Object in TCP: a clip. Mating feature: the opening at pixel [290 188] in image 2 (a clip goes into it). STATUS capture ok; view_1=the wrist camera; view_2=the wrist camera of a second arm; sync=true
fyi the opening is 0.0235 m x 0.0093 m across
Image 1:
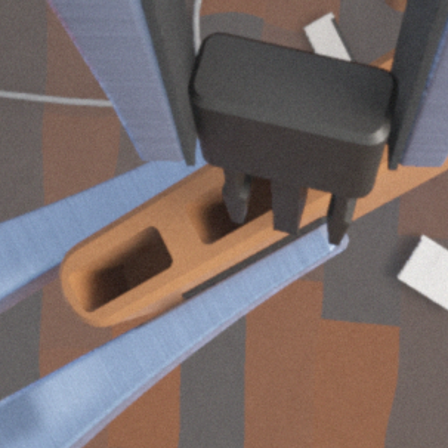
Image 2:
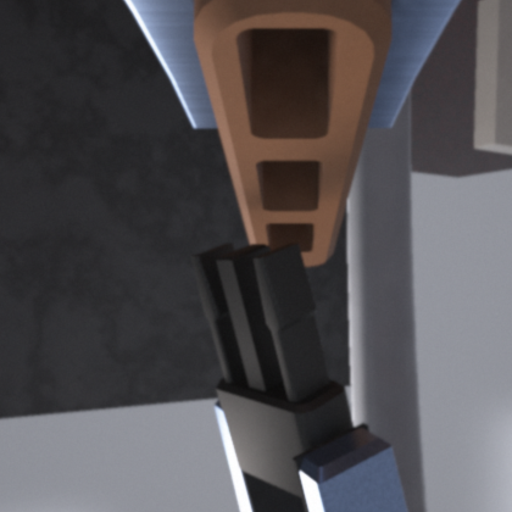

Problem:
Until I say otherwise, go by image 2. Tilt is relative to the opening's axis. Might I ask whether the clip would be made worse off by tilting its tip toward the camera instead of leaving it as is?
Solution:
Yes

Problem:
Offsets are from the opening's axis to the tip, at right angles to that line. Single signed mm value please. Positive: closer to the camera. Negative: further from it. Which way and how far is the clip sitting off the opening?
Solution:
-9.0

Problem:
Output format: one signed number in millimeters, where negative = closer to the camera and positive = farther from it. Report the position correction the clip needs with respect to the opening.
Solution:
-9.0

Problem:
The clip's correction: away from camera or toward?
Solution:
Toward the camera.

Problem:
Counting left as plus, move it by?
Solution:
-7.5 mm

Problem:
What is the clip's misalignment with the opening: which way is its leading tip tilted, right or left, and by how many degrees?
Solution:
Left, 13.9 degrees
